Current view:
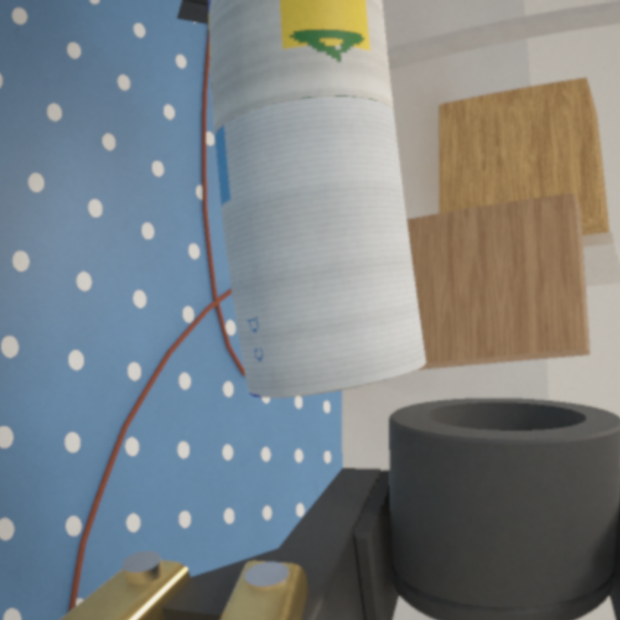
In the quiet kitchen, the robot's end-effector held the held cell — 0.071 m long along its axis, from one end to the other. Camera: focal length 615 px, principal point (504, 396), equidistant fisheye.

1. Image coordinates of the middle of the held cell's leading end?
(337, 378)
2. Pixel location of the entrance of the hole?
(506, 414)
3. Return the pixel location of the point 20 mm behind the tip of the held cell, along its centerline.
(312, 207)
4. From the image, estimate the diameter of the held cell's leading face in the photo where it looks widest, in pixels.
179
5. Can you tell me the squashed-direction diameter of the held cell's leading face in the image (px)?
24
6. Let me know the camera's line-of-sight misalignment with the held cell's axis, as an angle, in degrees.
83
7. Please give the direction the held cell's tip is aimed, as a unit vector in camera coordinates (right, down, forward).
[0.12, 0.97, 0.20]
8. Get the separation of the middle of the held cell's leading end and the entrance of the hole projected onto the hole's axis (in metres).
0.006
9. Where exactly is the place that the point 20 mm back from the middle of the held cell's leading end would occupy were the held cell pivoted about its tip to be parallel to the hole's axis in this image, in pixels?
(339, 206)
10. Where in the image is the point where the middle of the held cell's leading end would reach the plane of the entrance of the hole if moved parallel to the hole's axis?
(338, 430)
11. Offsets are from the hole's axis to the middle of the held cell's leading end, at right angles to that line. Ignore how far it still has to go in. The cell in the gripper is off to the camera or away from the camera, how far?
To the camera, 11 mm.
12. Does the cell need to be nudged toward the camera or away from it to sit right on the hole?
Away from it
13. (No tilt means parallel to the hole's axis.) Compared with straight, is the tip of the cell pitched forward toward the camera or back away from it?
The tip is pitched back away from the camera.
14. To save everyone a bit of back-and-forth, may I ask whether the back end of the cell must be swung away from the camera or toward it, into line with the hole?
Away
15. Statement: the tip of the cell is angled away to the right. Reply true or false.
true
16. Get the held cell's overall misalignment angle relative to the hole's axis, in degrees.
9
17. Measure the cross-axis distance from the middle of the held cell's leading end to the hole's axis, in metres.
0.024
